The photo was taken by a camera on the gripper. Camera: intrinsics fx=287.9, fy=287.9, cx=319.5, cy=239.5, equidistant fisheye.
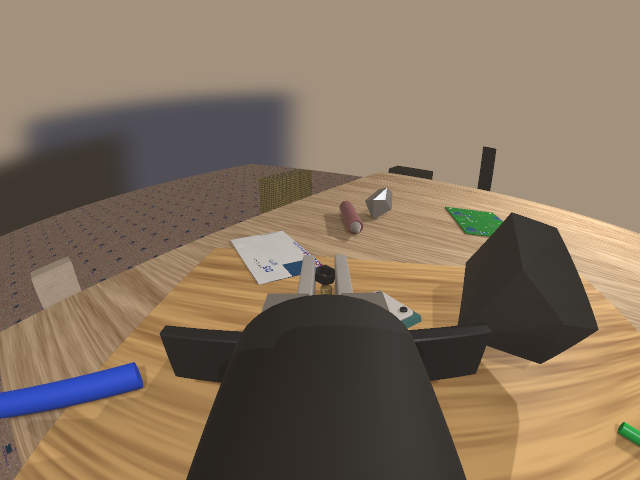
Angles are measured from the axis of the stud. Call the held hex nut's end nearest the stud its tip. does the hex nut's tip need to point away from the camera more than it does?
no
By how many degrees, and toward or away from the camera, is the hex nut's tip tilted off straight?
14 degrees, away from the camera.
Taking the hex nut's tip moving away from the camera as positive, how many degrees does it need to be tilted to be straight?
-14°
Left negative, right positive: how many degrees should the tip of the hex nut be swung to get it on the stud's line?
11°
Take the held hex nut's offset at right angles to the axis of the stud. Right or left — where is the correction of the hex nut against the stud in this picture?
Right
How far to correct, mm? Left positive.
-1 mm
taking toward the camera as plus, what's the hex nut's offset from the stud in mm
-2 mm
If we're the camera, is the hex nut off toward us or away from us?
away from us
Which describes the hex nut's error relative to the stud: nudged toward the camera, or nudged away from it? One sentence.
It's nudged away from the camera.
